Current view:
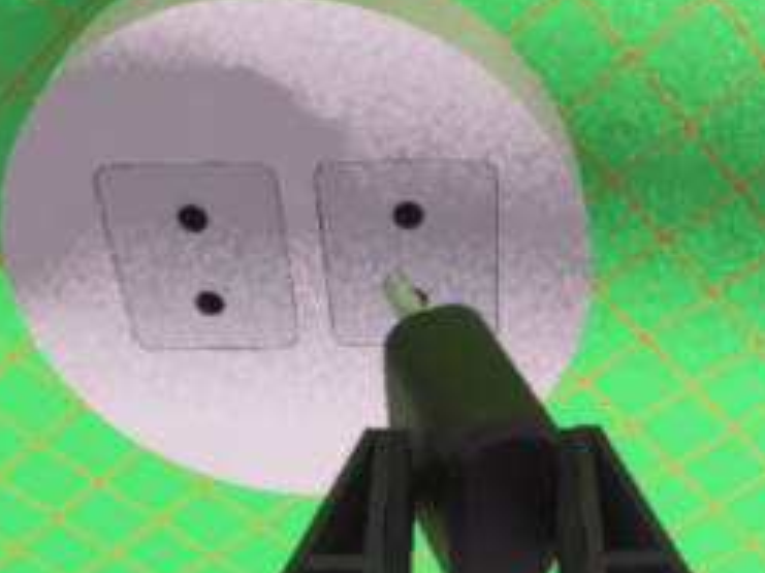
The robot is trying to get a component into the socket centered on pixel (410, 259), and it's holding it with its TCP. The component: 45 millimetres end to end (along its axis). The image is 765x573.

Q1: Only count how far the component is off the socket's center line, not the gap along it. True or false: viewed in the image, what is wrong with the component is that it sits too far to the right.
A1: False

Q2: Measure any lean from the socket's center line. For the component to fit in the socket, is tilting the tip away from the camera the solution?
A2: No

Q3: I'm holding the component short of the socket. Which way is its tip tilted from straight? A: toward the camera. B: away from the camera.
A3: B

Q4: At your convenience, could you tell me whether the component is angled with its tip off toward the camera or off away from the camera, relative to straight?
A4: Away

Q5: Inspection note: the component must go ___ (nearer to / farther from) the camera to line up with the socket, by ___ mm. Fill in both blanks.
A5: Farther from, 14.2 mm

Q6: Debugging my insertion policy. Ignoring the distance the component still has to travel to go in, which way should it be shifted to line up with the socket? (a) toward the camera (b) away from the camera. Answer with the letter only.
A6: b

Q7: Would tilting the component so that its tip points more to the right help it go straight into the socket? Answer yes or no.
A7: yes

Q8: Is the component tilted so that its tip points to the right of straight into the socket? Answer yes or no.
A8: no
